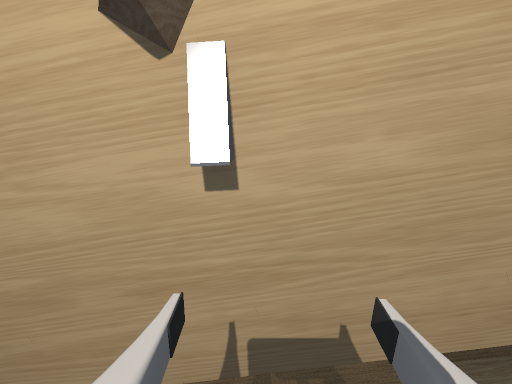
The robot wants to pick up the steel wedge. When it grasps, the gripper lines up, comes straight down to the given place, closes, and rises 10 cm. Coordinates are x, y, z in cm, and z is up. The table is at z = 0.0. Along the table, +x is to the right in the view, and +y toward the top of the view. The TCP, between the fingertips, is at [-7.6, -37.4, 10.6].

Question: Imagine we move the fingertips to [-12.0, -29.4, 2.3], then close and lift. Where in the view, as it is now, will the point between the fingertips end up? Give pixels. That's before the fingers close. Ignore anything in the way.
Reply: [203, 108]

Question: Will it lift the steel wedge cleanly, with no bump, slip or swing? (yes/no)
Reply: no
